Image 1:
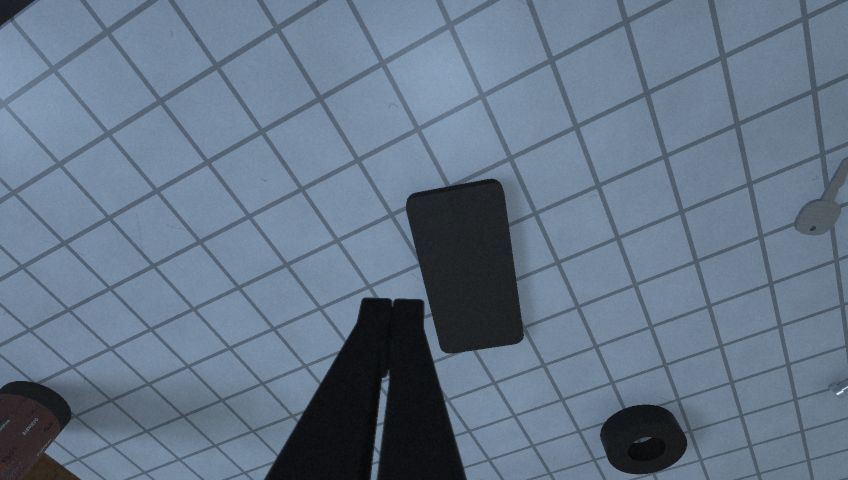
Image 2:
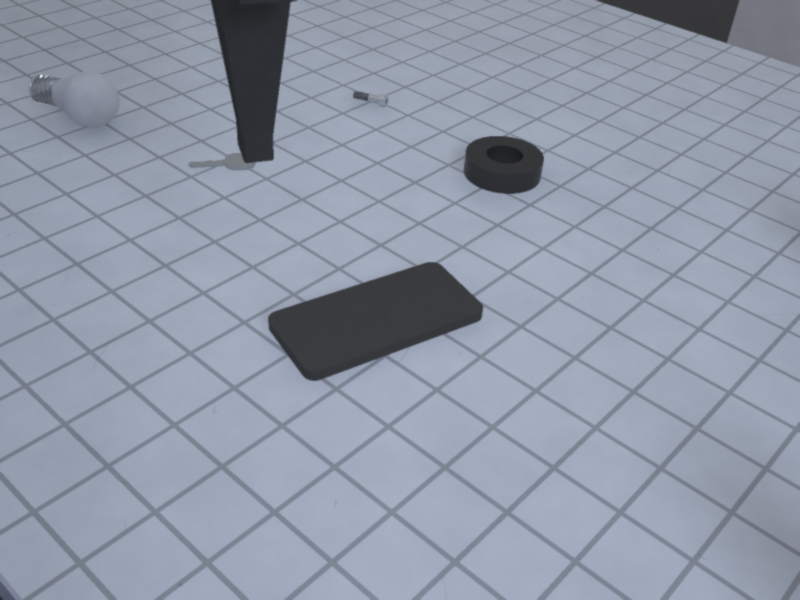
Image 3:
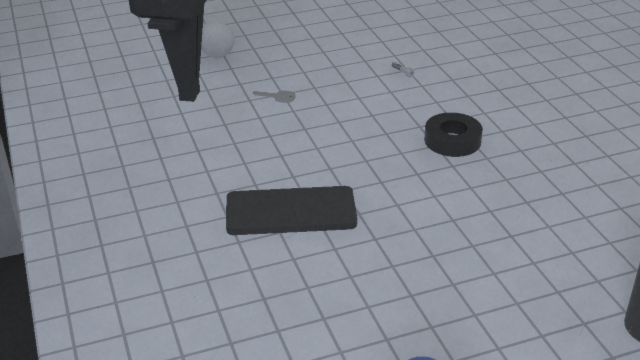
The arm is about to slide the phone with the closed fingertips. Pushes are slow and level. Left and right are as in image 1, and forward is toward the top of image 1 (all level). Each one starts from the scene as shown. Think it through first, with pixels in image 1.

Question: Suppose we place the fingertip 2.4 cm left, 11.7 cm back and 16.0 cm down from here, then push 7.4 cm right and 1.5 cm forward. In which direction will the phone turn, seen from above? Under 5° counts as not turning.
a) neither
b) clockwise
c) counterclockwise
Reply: Center of mass: [468, 274]
Path: [381, 308] to [479, 293]
Looking along the push, its line passes 1.8 cm right of the center of mass.
Pushing on the right turns it counterclockwise.
Answer: c

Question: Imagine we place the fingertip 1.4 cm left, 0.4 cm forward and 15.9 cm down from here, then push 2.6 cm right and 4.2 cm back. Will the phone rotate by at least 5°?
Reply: Center of mass: [468, 274]
Path: [389, 156] to [429, 215]
Looking along the push, its line passes 0.1 cm left of the center of mass.
That leaves almost no lever to turn it.
Answer: No.

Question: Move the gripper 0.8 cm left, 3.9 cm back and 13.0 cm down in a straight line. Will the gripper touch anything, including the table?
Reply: Path of the gripper's tip: [393, 315] to [397, 237]
Height above the table: 16.4 cm to 3.3 cm
Nothing is in the way.
Answer: No.

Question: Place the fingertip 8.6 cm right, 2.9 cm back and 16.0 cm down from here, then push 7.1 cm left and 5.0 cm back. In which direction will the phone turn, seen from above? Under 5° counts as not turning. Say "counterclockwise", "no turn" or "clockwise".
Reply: Center of mass: [468, 274]
Path: [539, 205] to [433, 267]
Looking along the push, its line passes 1.9 cm right of the center of mass.
Pushing on the right turns it counterclockwise.
Answer: counterclockwise

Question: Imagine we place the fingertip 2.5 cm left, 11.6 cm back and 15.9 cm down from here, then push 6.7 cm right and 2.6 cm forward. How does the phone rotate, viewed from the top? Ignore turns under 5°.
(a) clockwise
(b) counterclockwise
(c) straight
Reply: Center of mass: [468, 274]
Path: [380, 308] to [470, 280]
Looking along the push, its line passes 0.6 cm right of the center of mass.
Pushing on the right turns it counterclockwise.
Answer: b

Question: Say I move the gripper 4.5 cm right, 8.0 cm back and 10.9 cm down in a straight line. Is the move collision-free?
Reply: Path of the gripper's tip: [393, 315] to [480, 311]
Height above the table: 16.4 cm to 5.4 cm
Nothing is in the way.
Answer: Yes
